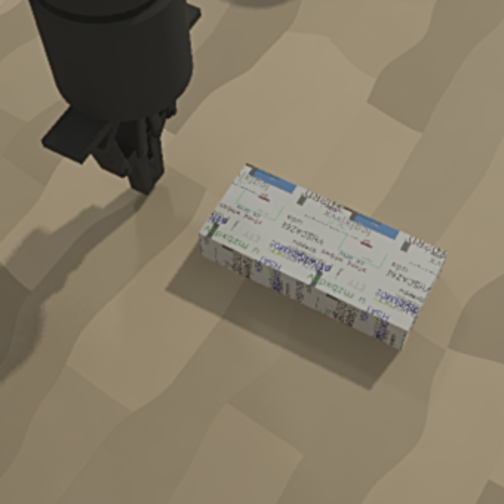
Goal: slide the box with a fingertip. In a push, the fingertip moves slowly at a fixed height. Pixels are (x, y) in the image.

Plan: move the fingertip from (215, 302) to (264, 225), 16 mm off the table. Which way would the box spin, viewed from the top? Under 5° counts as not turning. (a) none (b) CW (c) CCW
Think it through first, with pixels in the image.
In the image, it goes mostly up.
The center of mass is at (321, 254). Projected to the push's height, it's at (322, 249).
The push's line passes left of the center of mass.
Pushing up, left of the center of mass, turns it clockwise.
Answer: b
